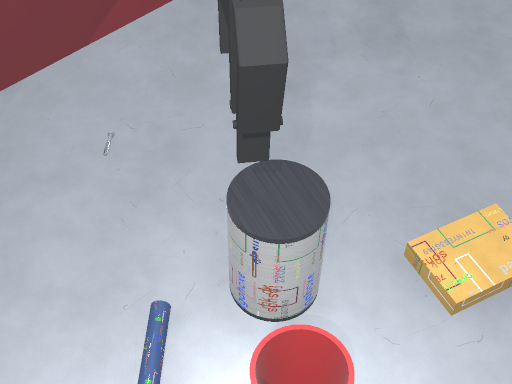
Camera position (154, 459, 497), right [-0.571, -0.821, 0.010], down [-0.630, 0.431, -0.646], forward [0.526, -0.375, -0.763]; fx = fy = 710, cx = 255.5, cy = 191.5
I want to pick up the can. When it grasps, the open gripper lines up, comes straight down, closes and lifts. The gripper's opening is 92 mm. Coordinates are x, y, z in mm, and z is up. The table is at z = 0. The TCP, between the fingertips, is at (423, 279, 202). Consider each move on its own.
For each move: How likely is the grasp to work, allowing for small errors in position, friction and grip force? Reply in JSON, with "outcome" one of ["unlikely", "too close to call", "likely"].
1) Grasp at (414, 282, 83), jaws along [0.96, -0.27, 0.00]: {"outcome": "too close to call"}
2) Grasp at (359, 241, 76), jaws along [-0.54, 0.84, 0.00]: {"outcome": "unlikely"}
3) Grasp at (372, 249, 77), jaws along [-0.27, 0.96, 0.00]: {"outcome": "unlikely"}
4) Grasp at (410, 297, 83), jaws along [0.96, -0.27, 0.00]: {"outcome": "unlikely"}
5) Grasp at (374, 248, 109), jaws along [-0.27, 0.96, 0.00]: {"outcome": "unlikely"}
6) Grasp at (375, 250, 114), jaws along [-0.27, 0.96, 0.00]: {"outcome": "unlikely"}
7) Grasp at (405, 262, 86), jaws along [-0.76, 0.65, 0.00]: {"outcome": "likely"}
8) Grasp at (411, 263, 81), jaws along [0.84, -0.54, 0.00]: {"outcome": "likely"}
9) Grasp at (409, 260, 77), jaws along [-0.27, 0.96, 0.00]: {"outcome": "likely"}
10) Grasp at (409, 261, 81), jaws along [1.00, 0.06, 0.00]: {"outcome": "likely"}
